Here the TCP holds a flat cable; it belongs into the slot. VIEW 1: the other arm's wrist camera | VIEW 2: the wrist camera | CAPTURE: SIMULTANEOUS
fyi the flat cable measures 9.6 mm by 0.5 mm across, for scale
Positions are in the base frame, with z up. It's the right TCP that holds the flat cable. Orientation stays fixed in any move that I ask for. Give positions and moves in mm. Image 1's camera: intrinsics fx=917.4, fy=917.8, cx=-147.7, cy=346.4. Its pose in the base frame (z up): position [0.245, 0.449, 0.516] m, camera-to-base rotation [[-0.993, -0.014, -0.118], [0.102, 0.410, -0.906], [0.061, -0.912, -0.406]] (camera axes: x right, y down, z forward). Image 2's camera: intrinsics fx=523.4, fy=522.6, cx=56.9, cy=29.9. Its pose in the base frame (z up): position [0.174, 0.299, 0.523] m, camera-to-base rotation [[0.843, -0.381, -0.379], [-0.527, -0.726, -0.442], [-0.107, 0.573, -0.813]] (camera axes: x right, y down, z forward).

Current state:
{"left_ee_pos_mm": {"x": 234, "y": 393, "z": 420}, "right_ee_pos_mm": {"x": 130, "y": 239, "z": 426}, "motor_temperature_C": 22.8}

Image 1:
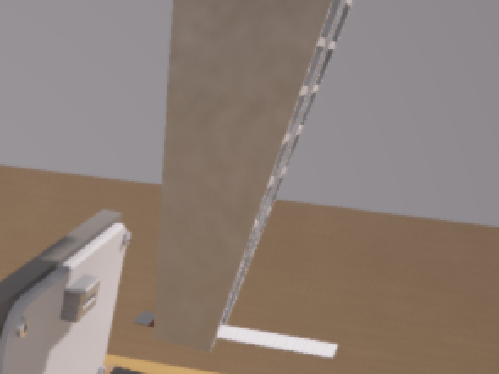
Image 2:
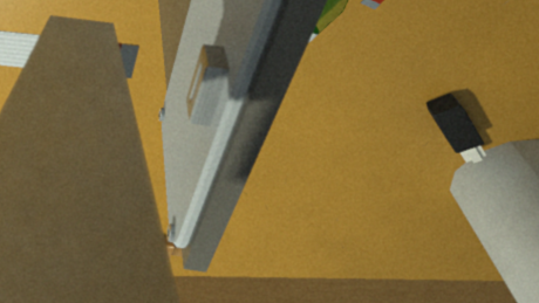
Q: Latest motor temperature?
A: 22.8 C
